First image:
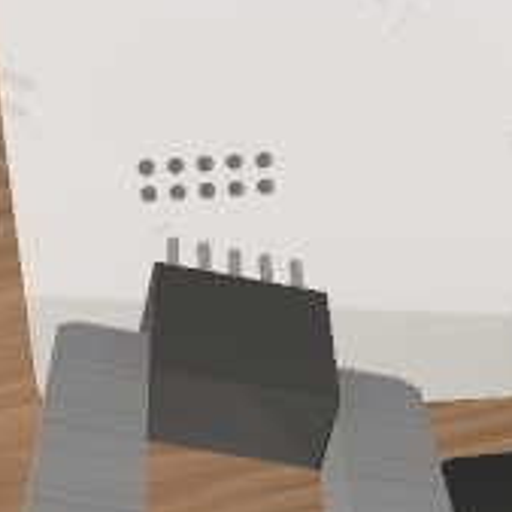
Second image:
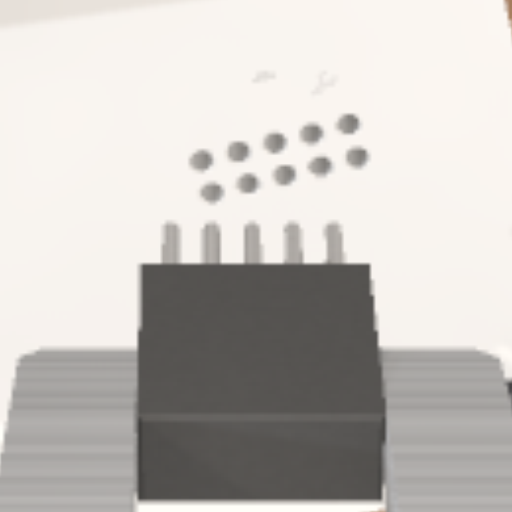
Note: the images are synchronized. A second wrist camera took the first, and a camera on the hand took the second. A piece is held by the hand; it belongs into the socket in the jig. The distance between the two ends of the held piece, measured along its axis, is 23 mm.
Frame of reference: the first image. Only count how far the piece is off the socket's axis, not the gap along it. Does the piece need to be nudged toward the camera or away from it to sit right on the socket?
Toward it
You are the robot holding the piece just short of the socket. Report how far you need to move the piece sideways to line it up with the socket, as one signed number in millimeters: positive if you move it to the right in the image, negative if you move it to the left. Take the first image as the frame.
-2 mm
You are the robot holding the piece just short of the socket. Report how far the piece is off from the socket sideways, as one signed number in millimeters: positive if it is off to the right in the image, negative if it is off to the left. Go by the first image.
+2 mm
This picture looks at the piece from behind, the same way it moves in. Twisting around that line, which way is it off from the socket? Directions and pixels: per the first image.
Clockwise.
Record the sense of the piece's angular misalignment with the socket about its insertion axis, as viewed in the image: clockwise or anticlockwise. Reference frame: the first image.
clockwise
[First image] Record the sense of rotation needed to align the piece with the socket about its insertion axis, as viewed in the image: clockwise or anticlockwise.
anticlockwise
